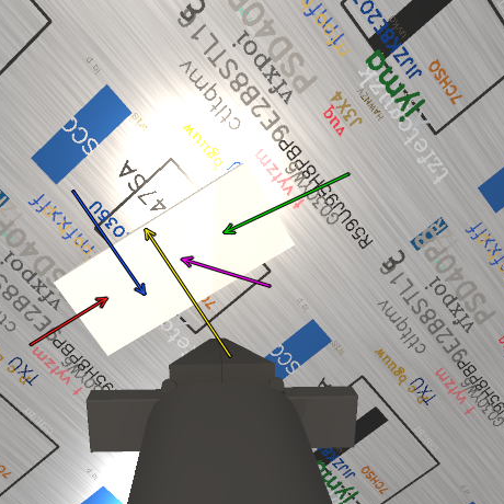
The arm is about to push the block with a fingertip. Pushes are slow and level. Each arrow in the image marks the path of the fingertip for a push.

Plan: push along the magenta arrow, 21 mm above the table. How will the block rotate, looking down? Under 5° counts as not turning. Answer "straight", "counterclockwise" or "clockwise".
counterclockwise
